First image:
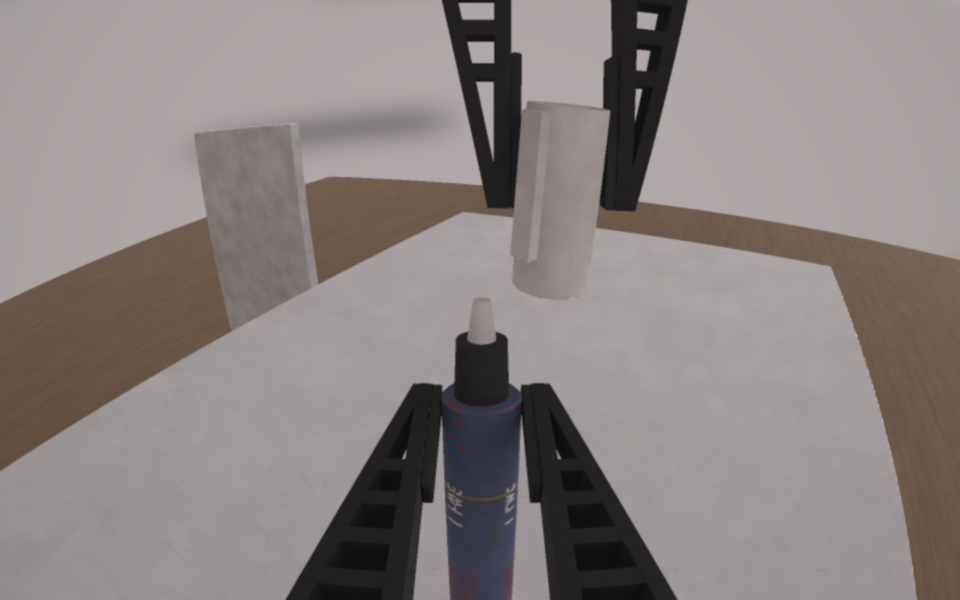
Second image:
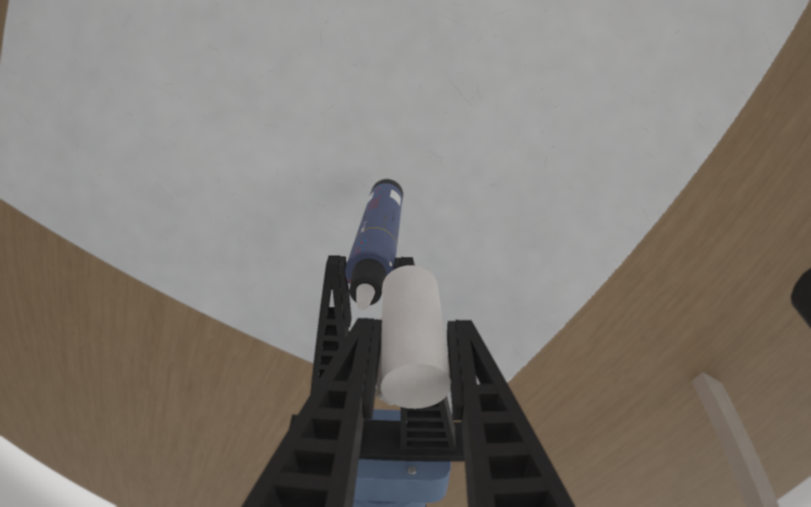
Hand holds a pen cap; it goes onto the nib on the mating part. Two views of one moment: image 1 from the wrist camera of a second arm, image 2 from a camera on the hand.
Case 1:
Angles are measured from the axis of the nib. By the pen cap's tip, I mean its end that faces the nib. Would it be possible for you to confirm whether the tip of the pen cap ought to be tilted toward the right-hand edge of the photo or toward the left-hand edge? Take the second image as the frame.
It ought to be tilted toward the right-hand edge.

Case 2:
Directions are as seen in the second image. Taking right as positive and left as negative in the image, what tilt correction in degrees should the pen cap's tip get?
4°

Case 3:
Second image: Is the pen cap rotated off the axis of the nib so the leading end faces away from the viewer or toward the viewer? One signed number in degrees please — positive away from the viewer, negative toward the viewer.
-8

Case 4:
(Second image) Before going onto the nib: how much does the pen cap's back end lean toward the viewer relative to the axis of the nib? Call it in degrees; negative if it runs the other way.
-8

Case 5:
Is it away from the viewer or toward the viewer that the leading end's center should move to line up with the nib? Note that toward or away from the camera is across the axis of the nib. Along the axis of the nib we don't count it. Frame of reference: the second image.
away
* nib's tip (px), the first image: (481, 299)
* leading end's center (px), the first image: (549, 284)
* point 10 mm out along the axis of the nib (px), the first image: (482, 251)
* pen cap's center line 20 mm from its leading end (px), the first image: (559, 193)
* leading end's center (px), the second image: (409, 287)
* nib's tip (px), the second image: (362, 305)
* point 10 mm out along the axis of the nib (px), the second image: (358, 323)
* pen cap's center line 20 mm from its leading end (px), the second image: (412, 334)
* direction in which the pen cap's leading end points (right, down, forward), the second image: [-0.03, -0.56, 0.83]
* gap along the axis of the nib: 1.4 mm
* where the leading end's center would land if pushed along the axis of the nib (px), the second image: (410, 285)
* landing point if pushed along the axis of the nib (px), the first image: (549, 290)
